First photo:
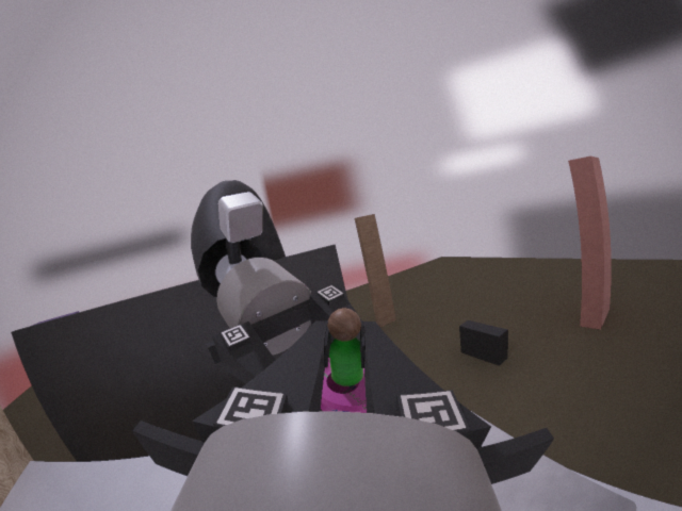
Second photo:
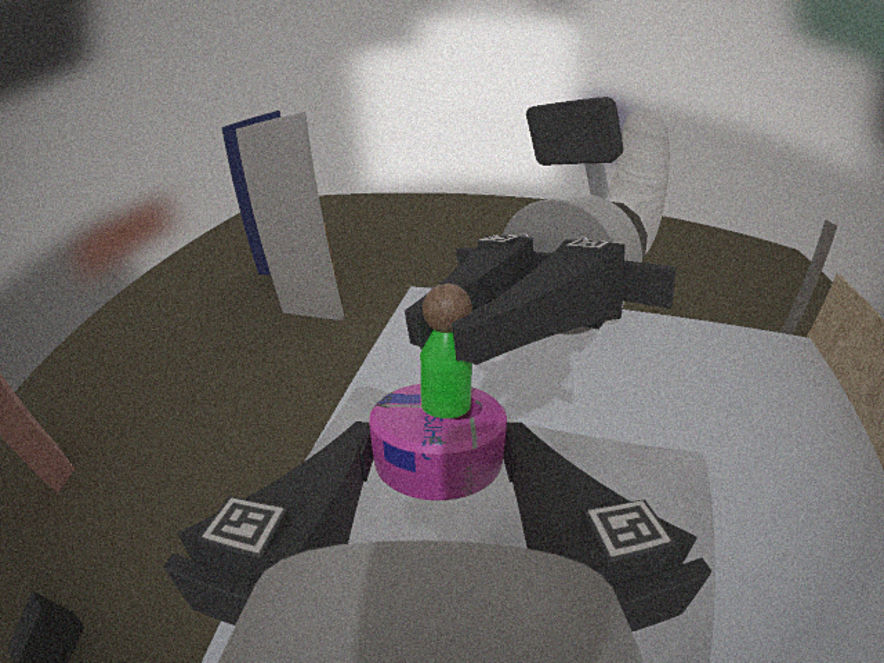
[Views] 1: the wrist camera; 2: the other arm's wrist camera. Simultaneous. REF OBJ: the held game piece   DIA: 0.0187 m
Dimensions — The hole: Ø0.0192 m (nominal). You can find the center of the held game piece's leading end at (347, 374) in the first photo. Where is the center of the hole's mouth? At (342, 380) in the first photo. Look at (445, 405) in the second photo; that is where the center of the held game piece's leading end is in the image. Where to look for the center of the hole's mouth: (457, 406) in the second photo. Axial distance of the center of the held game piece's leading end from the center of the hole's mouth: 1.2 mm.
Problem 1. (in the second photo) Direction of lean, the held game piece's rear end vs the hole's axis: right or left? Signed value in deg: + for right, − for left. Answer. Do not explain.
0.6

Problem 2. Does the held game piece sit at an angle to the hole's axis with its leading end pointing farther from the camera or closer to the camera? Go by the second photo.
farther

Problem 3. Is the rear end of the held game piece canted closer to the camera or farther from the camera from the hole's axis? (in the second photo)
closer
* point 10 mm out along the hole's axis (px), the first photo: (342, 369)
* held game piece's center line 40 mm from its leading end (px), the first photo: (344, 321)
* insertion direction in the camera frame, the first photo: [0.01, 0.92, 0.40]
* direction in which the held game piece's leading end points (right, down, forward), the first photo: [0.05, 0.93, 0.37]
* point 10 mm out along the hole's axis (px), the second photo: (458, 383)
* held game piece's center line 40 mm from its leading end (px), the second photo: (447, 302)
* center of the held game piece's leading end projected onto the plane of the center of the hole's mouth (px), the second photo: (445, 408)
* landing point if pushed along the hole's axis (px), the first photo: (347, 375)
